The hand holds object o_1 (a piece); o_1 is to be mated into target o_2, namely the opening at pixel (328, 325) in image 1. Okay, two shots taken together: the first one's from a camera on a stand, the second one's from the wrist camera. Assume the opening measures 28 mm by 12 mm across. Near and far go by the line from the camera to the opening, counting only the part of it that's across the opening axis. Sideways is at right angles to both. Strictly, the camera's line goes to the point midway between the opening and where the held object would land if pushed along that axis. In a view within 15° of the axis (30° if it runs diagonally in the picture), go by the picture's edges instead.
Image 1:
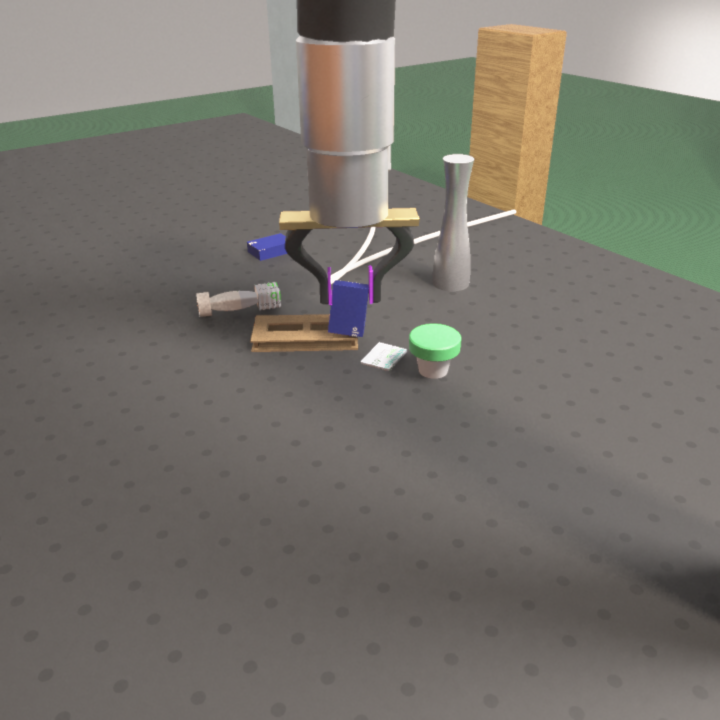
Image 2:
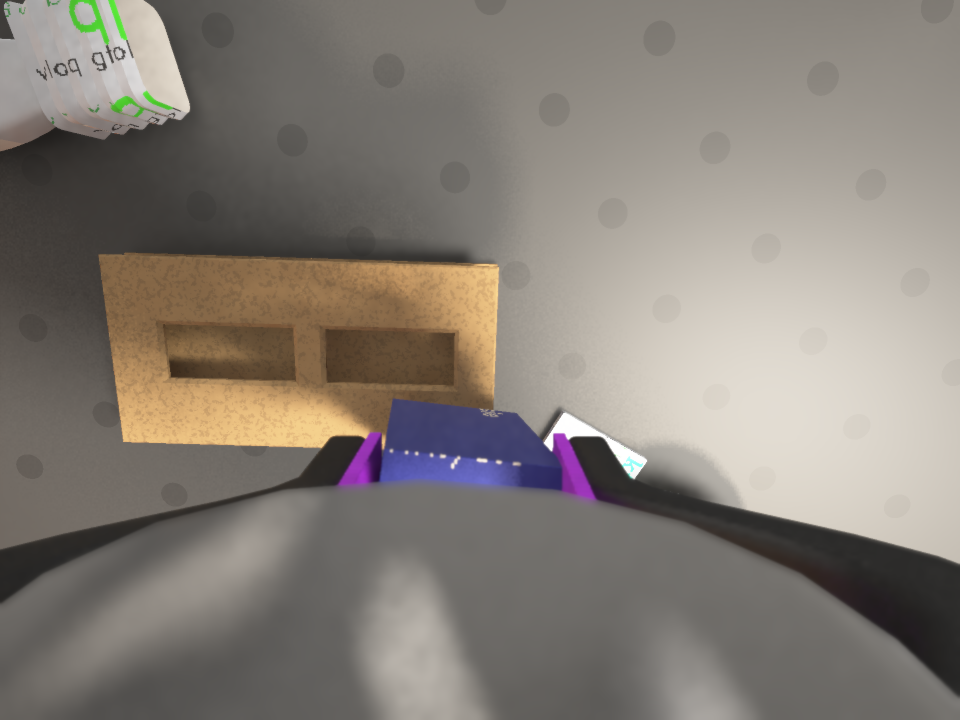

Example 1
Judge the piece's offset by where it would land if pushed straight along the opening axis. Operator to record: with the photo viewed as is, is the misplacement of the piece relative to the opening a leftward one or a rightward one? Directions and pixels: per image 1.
Rightward
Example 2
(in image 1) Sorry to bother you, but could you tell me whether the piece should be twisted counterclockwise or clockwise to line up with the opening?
Counterclockwise
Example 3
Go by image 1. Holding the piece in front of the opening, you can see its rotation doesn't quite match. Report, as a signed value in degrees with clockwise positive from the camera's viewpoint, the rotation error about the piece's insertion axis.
+6.9 degrees
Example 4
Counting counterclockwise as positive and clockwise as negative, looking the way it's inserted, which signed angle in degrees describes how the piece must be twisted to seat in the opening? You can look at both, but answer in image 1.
6.9°
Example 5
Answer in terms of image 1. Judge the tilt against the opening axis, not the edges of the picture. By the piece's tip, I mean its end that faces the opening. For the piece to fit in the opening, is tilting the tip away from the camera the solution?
Yes
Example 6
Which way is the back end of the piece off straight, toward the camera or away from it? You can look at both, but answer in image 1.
Away from the camera, by 7.1°.
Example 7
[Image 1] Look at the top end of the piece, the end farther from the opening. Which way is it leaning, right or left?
Right
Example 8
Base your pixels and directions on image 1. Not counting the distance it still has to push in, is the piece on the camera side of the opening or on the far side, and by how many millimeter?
On the camera side, 15.4 mm.
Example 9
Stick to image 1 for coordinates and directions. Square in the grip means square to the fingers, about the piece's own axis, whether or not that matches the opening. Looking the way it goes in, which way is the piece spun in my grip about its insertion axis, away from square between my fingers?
Clockwise
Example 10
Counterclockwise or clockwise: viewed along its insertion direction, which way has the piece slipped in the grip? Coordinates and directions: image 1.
It has slipped clockwise in the grip.
